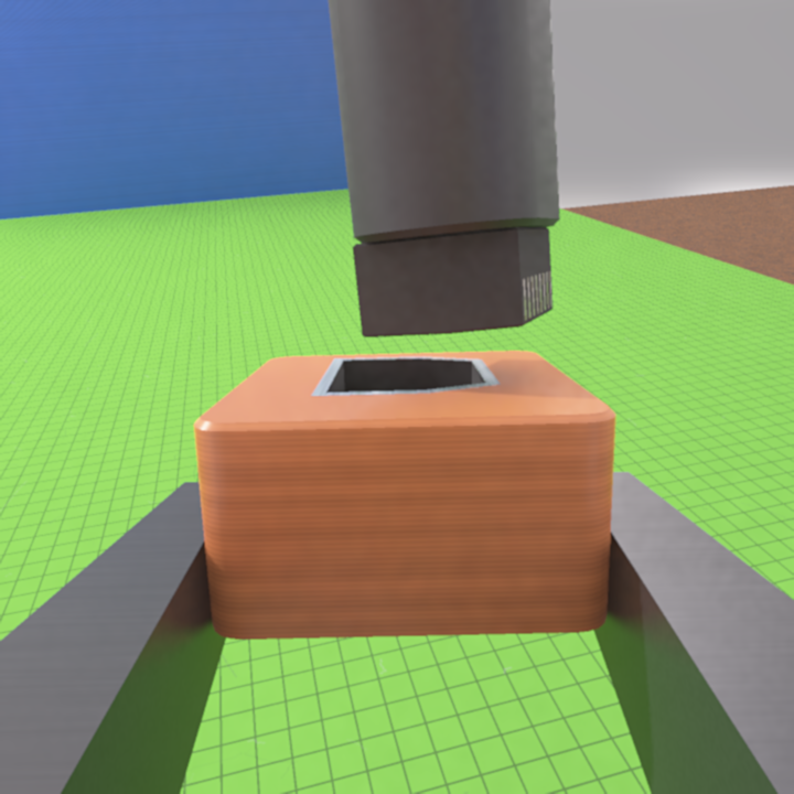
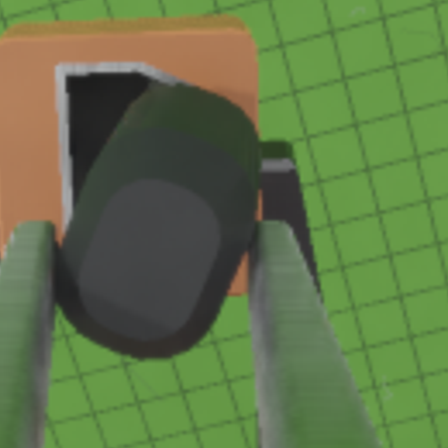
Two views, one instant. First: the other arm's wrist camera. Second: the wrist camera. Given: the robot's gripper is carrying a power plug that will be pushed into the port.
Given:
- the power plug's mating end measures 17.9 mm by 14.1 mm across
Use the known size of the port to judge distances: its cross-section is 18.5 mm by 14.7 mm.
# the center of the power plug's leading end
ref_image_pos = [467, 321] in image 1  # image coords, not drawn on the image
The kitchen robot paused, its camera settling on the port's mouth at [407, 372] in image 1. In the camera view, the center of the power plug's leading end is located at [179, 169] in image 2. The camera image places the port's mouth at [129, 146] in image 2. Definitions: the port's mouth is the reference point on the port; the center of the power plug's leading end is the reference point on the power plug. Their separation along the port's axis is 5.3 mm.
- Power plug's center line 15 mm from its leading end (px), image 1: [455, 161]
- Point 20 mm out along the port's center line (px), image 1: [402, 168]
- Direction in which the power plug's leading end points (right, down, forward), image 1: [0.10, 0.97, 0.21]
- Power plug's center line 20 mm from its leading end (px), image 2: [168, 203]
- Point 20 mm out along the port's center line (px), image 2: [125, 178]
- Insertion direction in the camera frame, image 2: [0.01, -0.25, 0.97]
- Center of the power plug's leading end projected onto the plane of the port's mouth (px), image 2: [179, 161]
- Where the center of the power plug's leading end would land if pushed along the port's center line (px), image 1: [467, 375]

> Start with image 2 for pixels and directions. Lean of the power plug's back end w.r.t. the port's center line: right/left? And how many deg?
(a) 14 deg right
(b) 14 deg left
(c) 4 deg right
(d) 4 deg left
d

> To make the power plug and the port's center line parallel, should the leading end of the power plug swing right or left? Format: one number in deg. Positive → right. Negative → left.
-4

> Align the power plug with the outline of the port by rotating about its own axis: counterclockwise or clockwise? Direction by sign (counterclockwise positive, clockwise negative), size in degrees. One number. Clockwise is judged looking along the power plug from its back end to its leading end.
24

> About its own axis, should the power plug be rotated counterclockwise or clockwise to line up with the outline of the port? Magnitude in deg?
Counterclockwise, 24 deg

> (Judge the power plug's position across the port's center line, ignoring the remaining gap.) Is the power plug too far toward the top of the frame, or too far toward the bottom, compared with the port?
Too far toward the bottom

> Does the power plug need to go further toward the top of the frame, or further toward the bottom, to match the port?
Further toward the top
